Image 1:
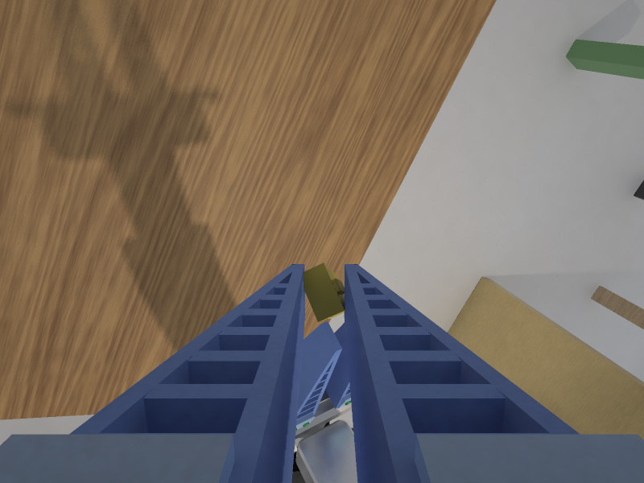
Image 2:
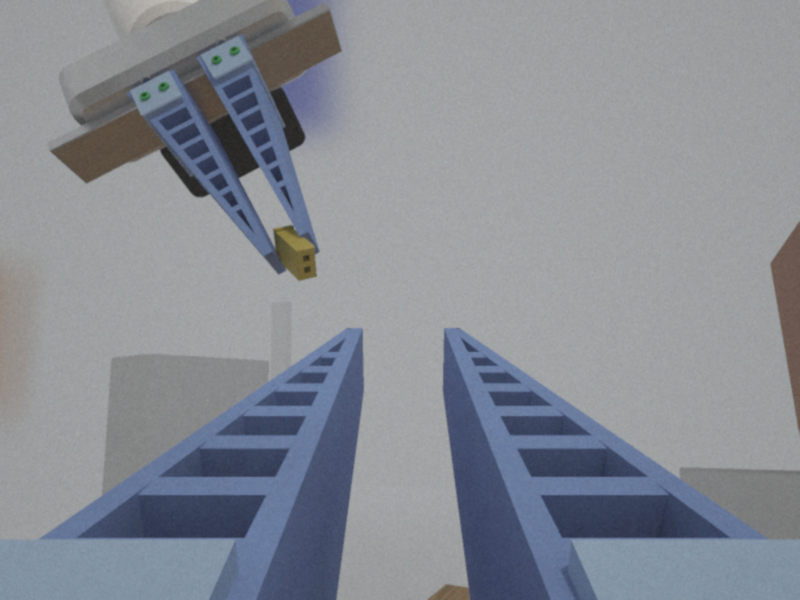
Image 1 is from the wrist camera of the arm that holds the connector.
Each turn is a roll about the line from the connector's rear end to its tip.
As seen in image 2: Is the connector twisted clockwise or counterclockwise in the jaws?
clockwise
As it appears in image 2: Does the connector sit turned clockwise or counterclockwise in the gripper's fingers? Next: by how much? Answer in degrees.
clockwise, 24 degrees
